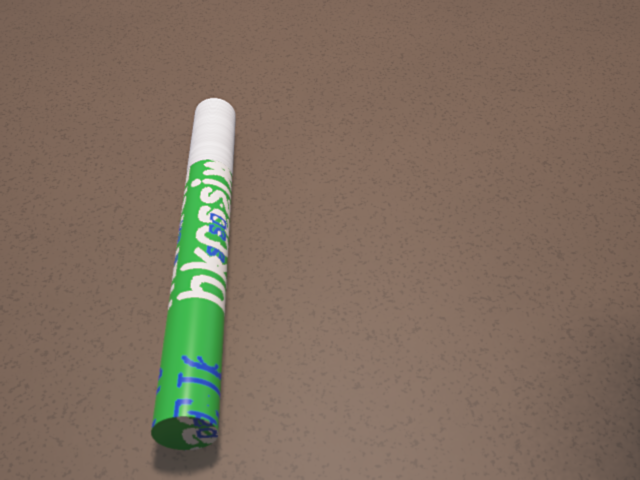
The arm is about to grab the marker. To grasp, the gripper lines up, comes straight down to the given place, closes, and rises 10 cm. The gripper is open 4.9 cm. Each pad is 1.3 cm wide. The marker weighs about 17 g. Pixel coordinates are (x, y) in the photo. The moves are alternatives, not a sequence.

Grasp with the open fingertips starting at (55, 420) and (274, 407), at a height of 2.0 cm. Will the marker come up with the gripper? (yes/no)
no

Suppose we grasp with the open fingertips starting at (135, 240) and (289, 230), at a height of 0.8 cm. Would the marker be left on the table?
No

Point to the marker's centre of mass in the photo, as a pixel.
(204, 234)
